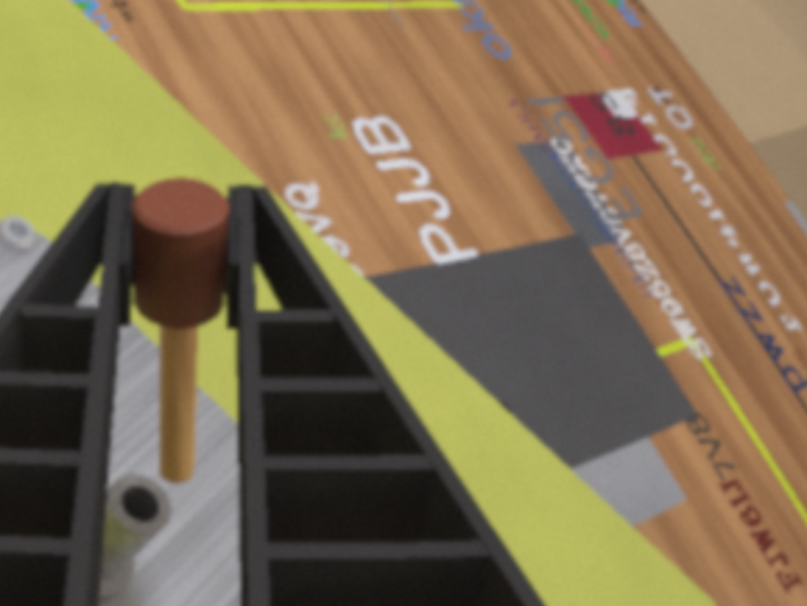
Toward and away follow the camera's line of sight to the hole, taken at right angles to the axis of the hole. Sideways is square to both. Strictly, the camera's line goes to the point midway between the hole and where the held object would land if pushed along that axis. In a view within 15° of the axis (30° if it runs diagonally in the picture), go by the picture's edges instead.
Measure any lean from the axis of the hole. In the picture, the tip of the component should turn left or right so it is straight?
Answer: left
